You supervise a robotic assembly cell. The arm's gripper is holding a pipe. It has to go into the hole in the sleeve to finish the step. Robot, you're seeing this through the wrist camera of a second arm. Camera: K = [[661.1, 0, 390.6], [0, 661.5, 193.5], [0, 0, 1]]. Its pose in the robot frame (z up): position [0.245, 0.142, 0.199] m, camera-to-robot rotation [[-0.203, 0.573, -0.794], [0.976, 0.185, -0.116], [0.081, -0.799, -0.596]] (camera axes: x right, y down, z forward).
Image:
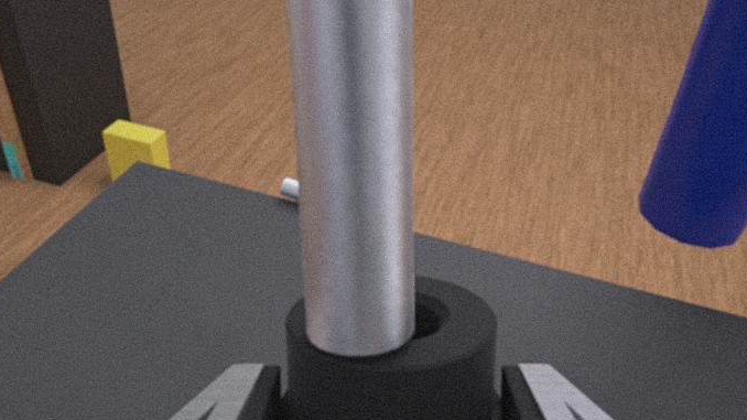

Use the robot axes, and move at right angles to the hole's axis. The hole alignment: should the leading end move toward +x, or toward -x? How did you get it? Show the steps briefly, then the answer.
Move to the right ≈ 3.7 mm, along [-0.23, 0.97, 0.07]
Move further from the camera ≈ 6.4 mm, along [-0.91, -0.19, -0.36]
x: 3.7 × -0.23 + 6.4 × -0.91 = -6.7 mm
=> -x

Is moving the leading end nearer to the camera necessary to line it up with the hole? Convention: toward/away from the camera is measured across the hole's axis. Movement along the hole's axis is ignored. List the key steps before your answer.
Leading end at (360, 327), hole at (391, 313)
Gap along the axis ≈ 1.3 mm
Pushed straight in, it lands at (360, 337)
Its miss has a component of 23.9 px nearer to the camera
Scale that way ≈ 3.75 px/mm
Offset = 23.9 / 3.75 = 6.4 mm
=> no

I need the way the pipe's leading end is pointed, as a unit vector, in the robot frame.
[0.31, 0.16, -0.94]

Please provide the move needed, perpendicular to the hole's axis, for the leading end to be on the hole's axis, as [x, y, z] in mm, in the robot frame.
[-6.6, 2.4, -2.0]

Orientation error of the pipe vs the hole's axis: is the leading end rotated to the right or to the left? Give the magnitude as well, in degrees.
1° right

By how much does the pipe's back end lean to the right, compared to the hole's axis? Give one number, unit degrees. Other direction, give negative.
-1

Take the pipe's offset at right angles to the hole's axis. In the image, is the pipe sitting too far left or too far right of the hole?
Left

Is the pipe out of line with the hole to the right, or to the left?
left

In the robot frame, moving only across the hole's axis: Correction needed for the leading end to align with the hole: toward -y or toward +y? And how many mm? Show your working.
Move to the right ≈ 3.7 mm, along [-0.23, 0.97, 0.07]
Move further from the camera ≈ 6.4 mm, along [-0.91, -0.19, -0.36]
y: 3.7 × 0.97 + 6.4 × -0.19 = 2.4 mm
=> 2.4 mm +y

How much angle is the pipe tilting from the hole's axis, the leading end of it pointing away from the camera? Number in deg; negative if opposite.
2

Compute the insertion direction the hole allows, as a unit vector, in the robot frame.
[0.34, 0.15, -0.93]
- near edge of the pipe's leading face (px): (359, 355)
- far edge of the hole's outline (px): (389, 292)
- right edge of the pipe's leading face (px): (414, 325)
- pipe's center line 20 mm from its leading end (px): (355, 162)
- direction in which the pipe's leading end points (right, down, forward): [0.02, 0.95, 0.30]
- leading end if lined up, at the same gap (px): (391, 303)
